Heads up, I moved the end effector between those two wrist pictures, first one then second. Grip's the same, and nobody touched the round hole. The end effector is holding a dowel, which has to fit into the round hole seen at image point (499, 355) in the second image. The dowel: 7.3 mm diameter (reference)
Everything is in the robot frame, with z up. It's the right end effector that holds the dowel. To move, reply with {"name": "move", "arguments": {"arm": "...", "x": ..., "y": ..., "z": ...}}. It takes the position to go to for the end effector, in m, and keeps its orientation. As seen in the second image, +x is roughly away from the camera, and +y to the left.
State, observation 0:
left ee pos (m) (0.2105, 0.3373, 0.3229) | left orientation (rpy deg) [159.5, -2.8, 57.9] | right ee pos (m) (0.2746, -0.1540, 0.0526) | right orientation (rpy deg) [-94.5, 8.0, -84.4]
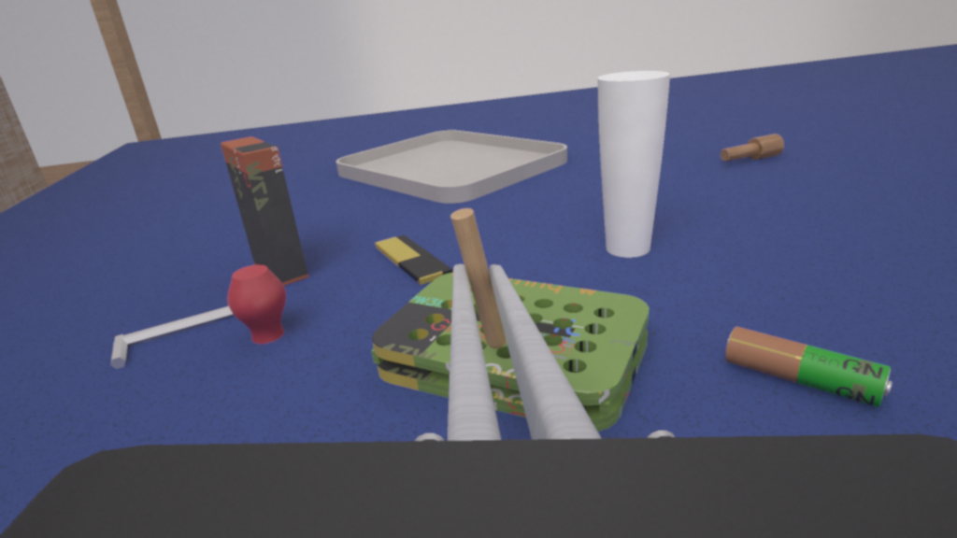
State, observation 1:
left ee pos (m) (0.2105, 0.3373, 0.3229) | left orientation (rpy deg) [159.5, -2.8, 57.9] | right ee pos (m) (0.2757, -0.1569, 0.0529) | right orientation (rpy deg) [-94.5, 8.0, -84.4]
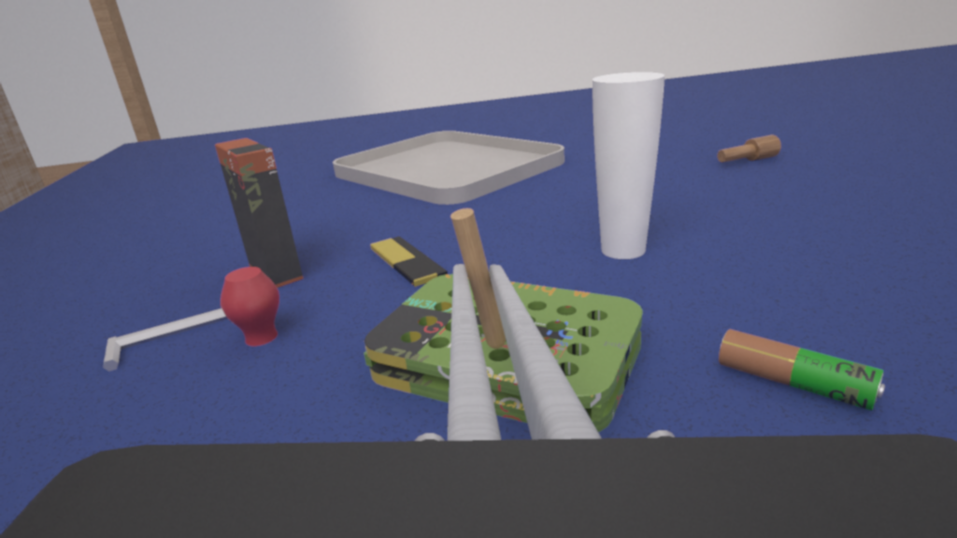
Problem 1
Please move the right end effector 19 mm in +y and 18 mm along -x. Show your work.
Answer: Now at (0.2757, -0.1569, 0.0529)
Move by (-0.0180, 0.0190, 0.0000)
x: 0.2757 - 0.0180 = 0.2577
y: -0.1569 + 0.0190 = -0.1379
z: 0.0529 + 0.0000 = 0.0529
So: {"name": "move", "arguments": {"arm": "right", "x": 0.2577, "y": -0.1379, "z": 0.0529}}
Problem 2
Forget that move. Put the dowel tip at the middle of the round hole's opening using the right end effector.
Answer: {"name": "move", "arguments": {"arm": "right", "x": 0.2779, "y": -0.1572, "z": 0.0475}}
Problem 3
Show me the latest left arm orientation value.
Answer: [159.5, -2.8, 57.9]
